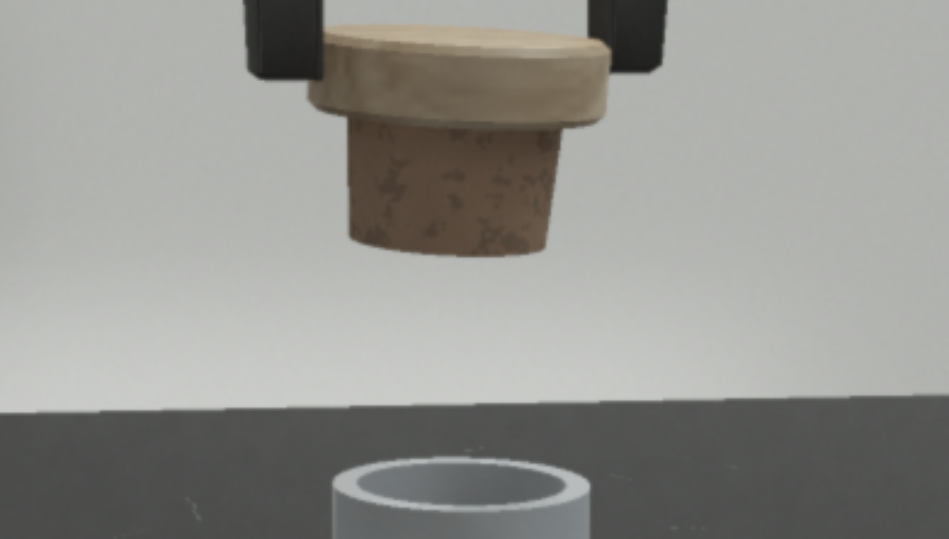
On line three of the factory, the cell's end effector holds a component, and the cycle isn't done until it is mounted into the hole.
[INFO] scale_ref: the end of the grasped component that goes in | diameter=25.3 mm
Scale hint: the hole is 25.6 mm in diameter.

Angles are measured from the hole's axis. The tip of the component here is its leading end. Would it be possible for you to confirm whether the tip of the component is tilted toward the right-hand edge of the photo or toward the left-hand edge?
It is tilted toward the left-hand edge.

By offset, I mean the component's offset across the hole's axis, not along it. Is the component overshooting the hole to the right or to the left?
left

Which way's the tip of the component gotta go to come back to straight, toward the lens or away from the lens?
Toward

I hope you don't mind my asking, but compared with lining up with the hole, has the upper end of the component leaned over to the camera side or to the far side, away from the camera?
Camera side

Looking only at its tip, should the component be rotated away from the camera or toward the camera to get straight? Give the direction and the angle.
Toward the camera, 2°
